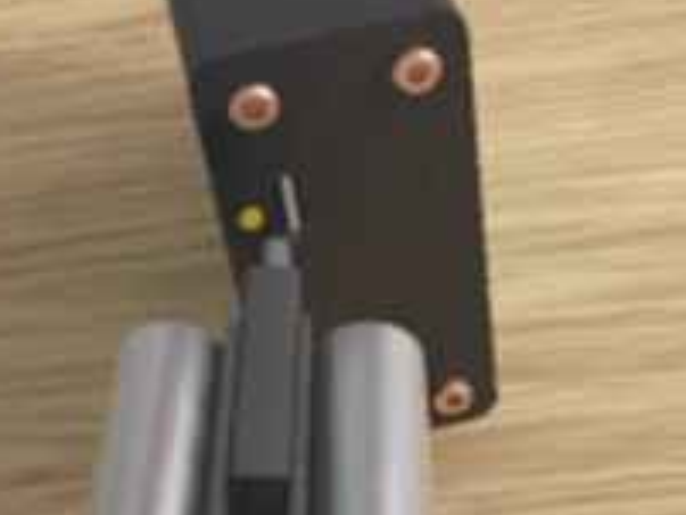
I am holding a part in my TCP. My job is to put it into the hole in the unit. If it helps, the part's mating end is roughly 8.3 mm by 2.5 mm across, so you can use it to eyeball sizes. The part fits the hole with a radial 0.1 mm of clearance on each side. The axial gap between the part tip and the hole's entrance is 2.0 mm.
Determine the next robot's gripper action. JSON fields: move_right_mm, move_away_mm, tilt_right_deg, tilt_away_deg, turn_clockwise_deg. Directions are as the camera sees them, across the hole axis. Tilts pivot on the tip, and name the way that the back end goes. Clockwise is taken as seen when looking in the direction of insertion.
{"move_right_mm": 3.0, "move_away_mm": -5.4, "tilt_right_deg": 12, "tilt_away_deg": 0, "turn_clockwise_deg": -8}
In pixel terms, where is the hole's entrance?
(292, 208)
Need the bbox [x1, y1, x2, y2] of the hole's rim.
[273, 173, 309, 242]
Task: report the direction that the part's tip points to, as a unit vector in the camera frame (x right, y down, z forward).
[0.00, -0.61, 0.79]
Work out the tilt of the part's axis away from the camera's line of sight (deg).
41 deg
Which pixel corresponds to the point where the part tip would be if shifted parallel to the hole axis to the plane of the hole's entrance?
(274, 257)
